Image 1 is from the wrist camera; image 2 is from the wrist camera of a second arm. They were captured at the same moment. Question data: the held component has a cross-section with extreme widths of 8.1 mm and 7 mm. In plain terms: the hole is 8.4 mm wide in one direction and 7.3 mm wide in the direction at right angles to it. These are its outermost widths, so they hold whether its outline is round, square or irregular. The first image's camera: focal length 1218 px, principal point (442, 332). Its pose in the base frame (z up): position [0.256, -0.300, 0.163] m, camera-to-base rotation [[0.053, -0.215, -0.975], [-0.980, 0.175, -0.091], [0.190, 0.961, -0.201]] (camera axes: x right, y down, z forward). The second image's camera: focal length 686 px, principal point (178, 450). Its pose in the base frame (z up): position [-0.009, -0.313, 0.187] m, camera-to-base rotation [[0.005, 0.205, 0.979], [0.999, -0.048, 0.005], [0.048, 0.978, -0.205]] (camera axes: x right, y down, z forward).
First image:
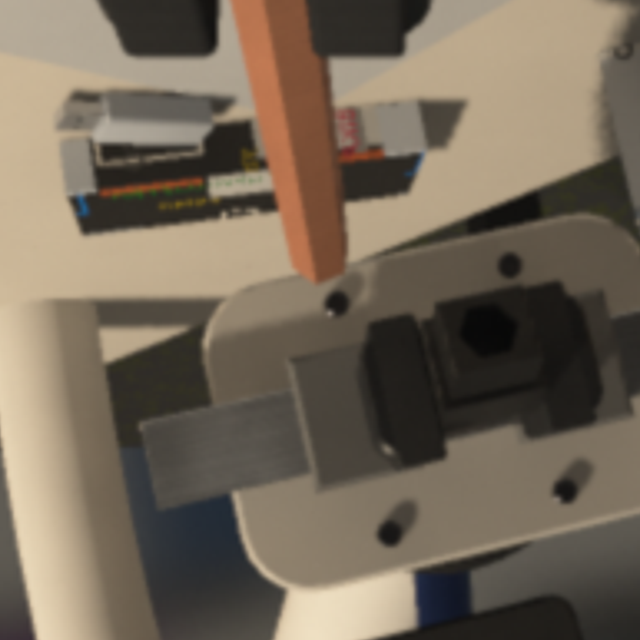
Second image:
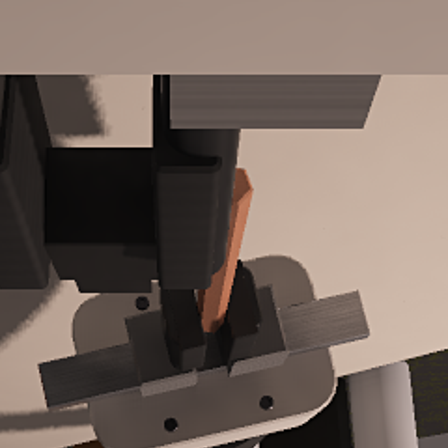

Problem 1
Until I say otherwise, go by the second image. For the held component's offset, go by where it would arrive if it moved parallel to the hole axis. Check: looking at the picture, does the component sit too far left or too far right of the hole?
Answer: Too far right

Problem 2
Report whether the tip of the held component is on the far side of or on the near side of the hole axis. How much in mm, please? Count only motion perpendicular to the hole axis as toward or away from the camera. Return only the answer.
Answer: far side, 14.3 mm

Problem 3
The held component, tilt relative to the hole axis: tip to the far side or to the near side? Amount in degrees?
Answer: 0 degrees

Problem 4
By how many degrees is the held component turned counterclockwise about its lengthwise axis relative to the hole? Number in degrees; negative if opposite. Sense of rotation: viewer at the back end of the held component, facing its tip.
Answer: 10
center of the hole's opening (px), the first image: (488, 329)
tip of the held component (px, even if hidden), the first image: (320, 258)
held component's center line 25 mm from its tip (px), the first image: (307, 177)
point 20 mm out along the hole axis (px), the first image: (500, 276)
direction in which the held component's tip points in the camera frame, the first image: [-0.03, 0.31, 0.95]
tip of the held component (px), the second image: (230, 184)
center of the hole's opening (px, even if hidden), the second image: (116, 262)
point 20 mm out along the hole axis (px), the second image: (125, 300)
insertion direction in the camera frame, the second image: [0.00, -0.11, -0.99]
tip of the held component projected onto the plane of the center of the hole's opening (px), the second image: (231, 180)
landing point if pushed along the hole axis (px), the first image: (321, 261)
